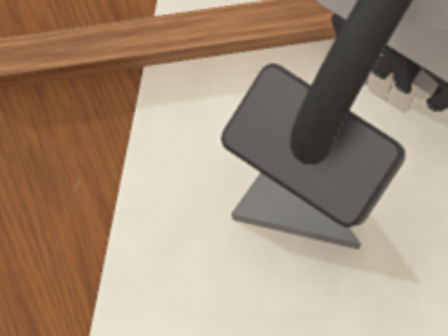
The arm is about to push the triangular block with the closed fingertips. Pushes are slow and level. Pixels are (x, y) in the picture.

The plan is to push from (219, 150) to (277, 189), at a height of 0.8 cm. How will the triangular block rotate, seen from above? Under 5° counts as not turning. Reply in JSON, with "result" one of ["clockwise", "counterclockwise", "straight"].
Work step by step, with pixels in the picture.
In the picture, it goes mostly right.
The center of mass is at (292, 201).
The push's line passes through the center of mass.
Pushing right, through the center of mass, slides it with almost no turn.
Answer: {"result": "straight"}
